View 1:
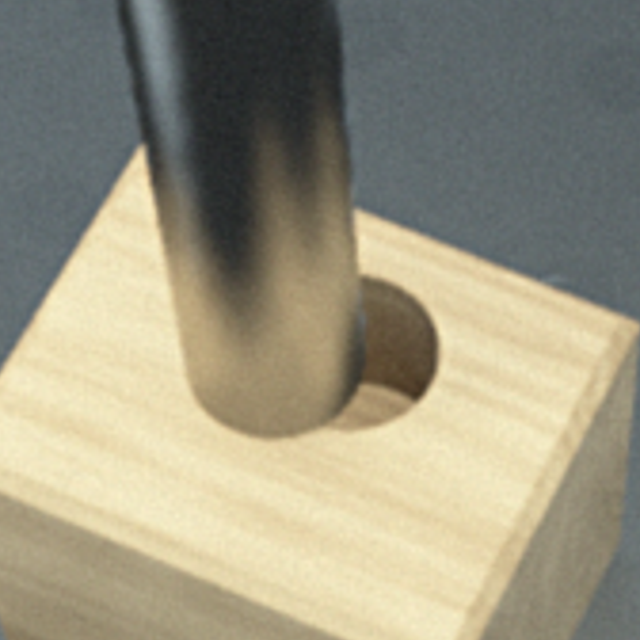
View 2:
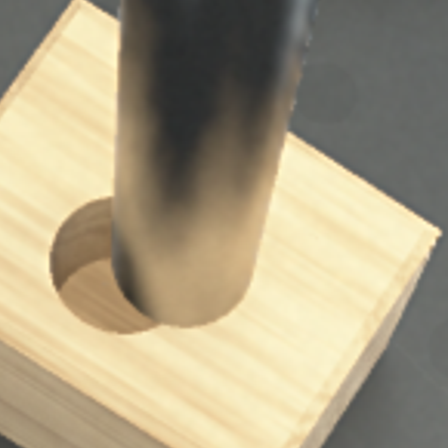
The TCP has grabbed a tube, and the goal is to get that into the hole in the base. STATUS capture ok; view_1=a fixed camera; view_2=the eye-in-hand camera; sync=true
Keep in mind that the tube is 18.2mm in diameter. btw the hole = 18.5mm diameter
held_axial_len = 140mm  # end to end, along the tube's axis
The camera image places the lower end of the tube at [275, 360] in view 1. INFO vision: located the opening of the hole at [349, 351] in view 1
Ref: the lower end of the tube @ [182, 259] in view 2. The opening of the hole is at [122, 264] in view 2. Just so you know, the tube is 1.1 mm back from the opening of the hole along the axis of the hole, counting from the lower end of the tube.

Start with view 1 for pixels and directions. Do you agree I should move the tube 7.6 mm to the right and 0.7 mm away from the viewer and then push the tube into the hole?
Yes. It's already straight, so go ahead.
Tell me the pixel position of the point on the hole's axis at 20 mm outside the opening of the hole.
[340, 243]
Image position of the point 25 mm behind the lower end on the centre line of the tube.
[257, 222]
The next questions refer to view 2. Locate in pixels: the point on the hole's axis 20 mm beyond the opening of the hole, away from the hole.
[125, 206]
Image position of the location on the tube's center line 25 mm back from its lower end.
[193, 183]
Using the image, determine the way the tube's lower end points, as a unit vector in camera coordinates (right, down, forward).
[-0.16, 0.13, 0.98]
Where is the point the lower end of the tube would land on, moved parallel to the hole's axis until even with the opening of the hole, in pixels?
[182, 262]
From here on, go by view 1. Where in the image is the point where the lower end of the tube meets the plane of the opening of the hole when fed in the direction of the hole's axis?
[275, 365]
